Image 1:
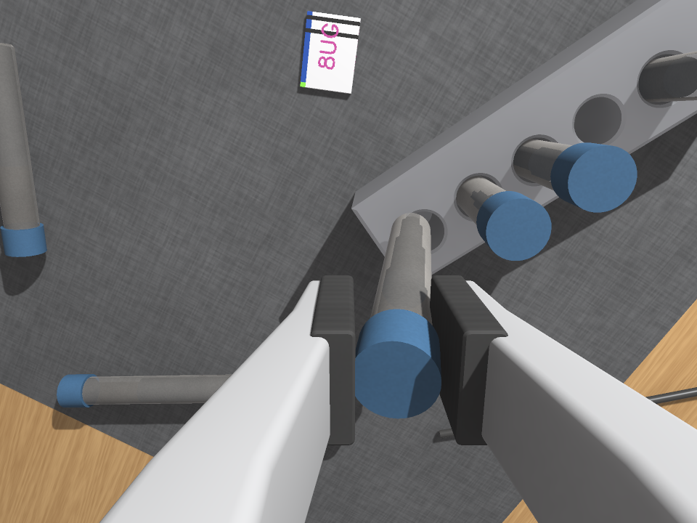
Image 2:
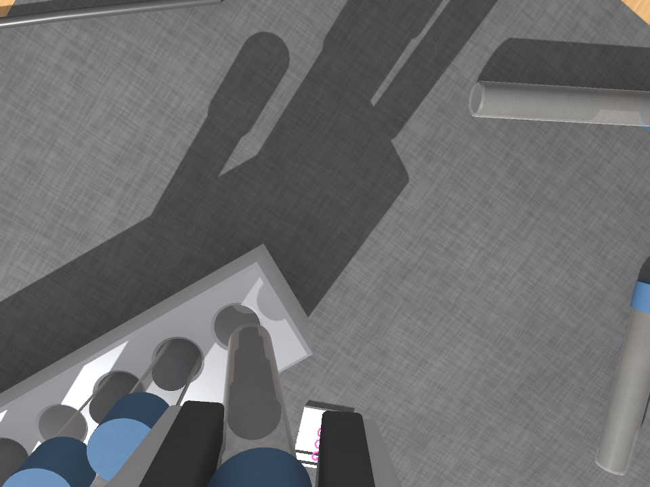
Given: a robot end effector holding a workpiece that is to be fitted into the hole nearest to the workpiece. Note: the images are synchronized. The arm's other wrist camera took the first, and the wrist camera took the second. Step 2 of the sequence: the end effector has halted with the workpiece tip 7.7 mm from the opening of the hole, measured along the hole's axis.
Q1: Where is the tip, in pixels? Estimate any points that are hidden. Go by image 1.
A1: (410, 231)
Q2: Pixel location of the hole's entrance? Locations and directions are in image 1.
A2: (423, 232)
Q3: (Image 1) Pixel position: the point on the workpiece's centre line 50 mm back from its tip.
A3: (405, 282)
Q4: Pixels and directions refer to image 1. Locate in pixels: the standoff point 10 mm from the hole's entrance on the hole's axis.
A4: (425, 239)
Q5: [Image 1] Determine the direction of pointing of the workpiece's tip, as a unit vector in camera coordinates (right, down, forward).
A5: [0.15, -0.36, 0.92]
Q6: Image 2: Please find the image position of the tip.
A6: (250, 342)
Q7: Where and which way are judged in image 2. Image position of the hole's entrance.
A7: (237, 327)
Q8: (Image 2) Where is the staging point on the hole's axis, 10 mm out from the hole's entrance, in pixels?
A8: (233, 337)
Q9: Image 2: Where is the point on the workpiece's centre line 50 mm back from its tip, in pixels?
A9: (253, 405)
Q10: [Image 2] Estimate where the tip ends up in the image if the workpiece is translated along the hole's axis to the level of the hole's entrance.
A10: (252, 335)
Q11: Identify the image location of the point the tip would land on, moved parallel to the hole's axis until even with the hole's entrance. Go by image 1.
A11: (409, 226)
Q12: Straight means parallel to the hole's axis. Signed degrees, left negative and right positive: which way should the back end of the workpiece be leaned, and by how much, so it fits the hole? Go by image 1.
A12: +6°
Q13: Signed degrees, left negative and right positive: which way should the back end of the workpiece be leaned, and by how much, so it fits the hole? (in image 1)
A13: +6°
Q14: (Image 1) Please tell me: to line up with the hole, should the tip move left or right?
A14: right
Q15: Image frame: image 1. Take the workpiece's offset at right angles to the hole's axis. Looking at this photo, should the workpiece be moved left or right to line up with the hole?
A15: It should be moved right.
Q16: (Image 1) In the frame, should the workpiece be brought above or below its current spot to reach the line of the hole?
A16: Below
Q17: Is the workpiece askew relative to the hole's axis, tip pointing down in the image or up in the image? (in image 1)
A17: up
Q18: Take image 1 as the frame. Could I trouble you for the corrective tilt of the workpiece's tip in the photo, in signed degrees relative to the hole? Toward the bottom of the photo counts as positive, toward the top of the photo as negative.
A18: +4°
